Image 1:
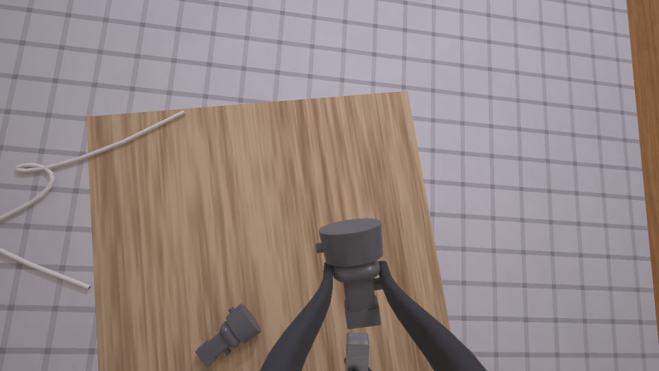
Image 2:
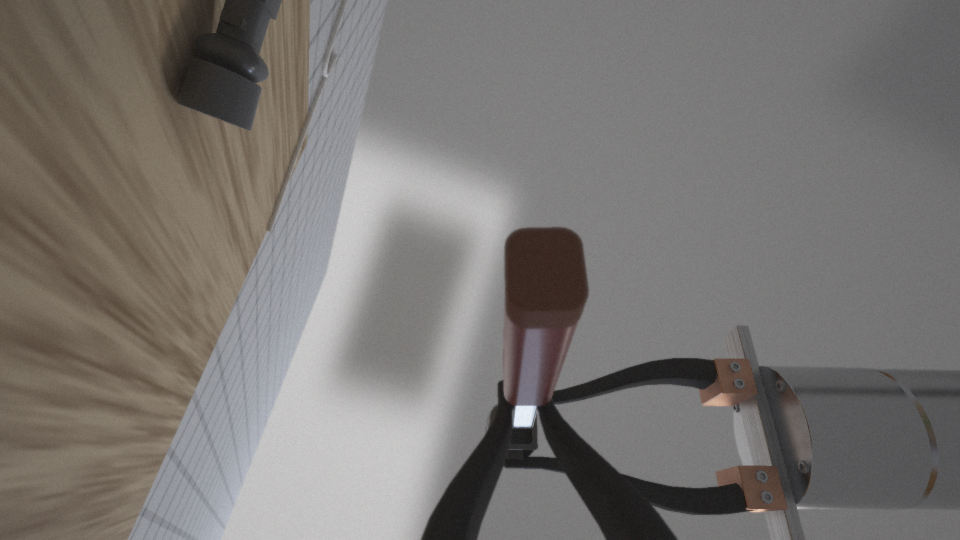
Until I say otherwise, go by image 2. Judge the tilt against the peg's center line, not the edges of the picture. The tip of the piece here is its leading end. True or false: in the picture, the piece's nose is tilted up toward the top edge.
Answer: False
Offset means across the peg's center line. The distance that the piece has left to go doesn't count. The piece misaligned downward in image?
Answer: Yes
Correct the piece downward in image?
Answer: No
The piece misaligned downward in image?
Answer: Yes
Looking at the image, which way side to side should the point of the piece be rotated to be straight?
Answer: Left
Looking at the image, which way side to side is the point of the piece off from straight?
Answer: Right
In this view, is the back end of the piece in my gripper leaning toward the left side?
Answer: Yes
